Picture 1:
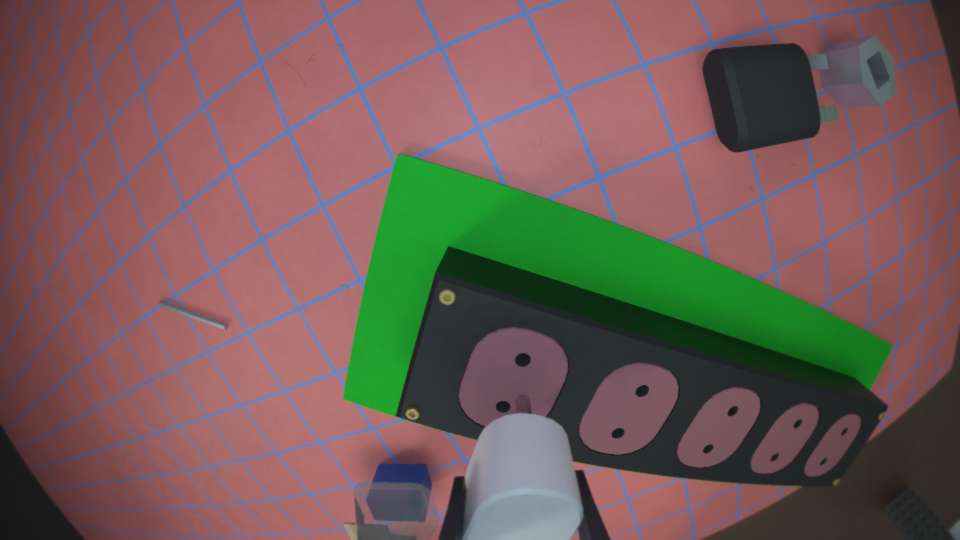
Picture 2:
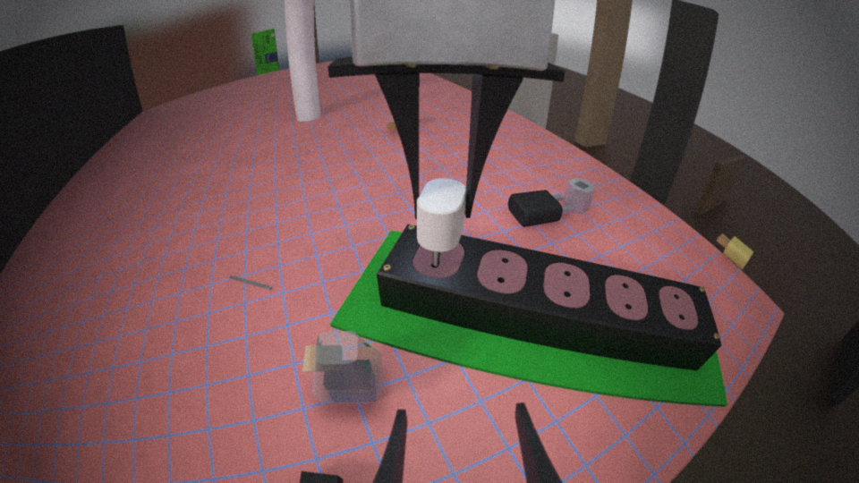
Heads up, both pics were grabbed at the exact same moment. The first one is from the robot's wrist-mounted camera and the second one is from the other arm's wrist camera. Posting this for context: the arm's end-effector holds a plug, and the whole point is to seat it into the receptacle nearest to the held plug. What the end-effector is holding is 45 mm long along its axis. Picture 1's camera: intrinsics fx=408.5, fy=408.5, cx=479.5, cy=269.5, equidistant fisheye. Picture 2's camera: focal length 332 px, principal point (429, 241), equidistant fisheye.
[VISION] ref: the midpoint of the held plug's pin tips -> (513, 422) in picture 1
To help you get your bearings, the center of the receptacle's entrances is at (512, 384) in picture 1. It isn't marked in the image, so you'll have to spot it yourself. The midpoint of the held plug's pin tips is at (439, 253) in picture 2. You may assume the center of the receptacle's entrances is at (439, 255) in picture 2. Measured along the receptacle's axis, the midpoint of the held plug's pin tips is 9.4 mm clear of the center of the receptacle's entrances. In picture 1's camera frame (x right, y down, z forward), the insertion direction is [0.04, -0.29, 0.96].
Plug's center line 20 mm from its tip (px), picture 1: (515, 467)
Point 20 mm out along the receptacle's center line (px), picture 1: (514, 422)
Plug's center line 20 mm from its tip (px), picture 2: (441, 229)
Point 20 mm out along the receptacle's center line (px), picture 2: (439, 232)
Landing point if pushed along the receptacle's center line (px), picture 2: (439, 264)
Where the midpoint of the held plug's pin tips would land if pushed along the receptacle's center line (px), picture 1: (512, 405)
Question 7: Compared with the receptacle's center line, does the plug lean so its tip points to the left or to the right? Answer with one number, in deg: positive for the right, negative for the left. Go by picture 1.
0
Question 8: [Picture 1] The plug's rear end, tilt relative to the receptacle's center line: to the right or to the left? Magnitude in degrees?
0°
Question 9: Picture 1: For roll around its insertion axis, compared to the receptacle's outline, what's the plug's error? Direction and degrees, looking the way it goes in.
Counterclockwise 2°
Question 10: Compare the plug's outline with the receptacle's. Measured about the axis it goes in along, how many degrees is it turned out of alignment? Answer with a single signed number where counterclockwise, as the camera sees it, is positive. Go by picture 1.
+2 degrees
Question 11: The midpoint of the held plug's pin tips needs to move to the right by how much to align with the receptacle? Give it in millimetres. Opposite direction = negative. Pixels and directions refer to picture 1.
0
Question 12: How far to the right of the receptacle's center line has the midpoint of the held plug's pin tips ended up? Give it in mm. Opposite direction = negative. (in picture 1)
0
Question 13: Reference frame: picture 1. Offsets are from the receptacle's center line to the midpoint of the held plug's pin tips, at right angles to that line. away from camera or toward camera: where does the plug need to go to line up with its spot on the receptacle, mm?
toward camera, 8 mm
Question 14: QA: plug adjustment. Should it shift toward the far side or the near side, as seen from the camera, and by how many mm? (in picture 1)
Near side, 8 mm
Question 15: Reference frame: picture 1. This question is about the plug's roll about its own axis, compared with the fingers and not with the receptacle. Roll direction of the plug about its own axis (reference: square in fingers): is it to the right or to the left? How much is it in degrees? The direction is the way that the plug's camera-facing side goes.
19° right
